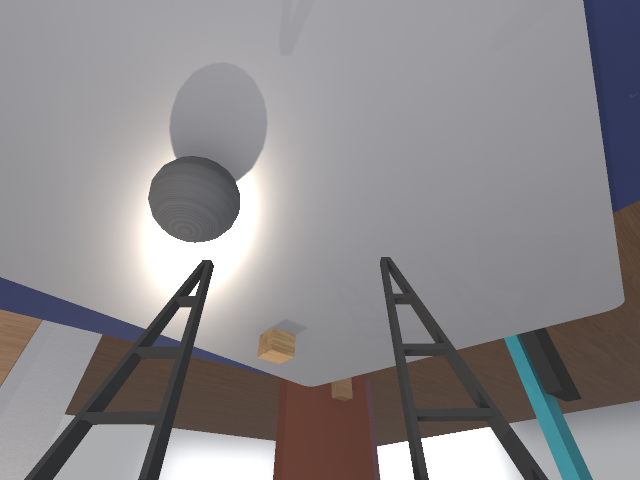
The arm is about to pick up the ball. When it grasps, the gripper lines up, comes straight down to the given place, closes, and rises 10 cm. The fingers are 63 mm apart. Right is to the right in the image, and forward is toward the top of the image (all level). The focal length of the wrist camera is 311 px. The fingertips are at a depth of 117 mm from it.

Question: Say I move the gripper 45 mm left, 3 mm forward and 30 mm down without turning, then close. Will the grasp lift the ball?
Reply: Yes

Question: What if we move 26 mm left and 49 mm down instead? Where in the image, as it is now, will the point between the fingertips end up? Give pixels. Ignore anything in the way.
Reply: [247, 180]

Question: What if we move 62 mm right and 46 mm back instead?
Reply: [428, 318]
